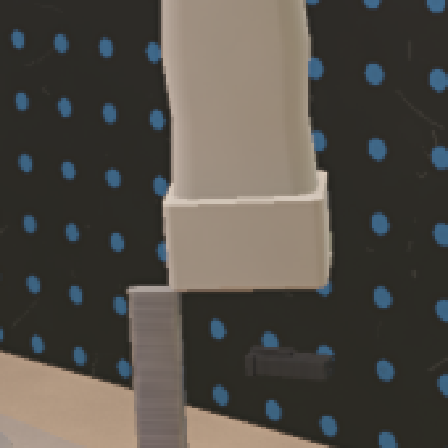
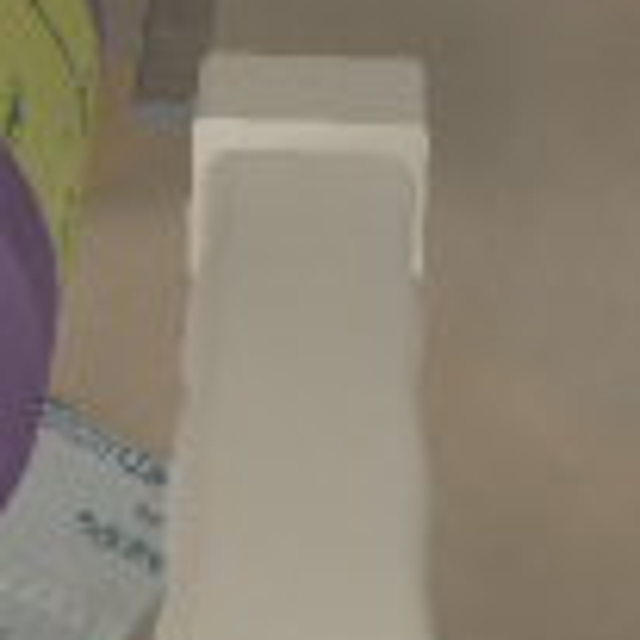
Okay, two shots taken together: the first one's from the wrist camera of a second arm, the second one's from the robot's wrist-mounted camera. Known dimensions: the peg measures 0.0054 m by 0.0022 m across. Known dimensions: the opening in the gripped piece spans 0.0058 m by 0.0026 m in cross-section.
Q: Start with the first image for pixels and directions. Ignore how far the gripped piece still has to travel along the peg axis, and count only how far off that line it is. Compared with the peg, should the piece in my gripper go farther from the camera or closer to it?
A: It should go farther from the camera.
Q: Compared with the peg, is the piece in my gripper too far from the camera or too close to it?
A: It's too close to the camera.
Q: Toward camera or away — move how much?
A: 1.1 mm away from the camera.
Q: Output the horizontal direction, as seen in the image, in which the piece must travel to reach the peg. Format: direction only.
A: left
